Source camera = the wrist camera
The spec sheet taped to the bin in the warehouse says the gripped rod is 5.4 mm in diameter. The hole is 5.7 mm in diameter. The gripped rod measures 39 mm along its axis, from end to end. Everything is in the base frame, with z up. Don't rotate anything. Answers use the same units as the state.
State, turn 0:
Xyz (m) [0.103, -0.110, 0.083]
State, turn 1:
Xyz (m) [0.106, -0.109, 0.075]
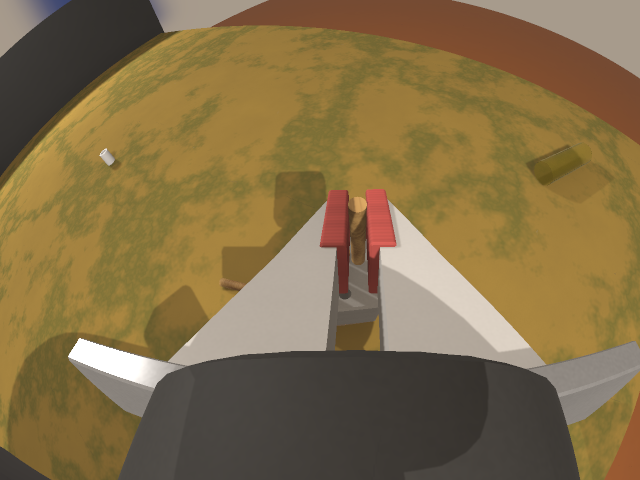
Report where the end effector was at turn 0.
[0.103, -0.110, 0.083]

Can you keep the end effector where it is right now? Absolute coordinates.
[0.106, -0.109, 0.075]
